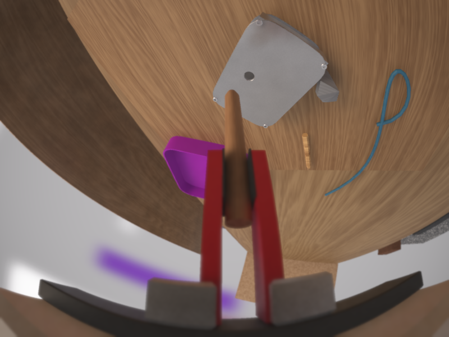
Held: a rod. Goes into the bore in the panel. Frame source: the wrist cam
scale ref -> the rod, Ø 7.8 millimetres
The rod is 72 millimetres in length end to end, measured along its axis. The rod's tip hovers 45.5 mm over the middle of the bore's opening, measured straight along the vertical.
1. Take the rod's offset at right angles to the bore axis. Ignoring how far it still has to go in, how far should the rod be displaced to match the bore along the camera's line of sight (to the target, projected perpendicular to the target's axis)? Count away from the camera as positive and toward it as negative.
+12.0 mm
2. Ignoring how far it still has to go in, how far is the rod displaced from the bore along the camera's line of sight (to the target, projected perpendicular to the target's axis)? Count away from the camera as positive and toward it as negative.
-12.0 mm
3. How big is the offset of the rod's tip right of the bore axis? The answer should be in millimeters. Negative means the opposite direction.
-6.4
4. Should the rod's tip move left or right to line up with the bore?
right
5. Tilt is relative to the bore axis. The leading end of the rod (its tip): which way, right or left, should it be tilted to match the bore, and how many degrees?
Right, 13°
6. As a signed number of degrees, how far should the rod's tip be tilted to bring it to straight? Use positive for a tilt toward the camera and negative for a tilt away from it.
+11°
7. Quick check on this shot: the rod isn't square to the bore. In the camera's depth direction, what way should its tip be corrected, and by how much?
Toward the camera, 11°
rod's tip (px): [231, 93]
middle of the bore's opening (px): [249, 76]
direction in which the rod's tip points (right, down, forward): [0.00, -0.78, 0.62]
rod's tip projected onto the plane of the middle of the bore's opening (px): [246, 60]
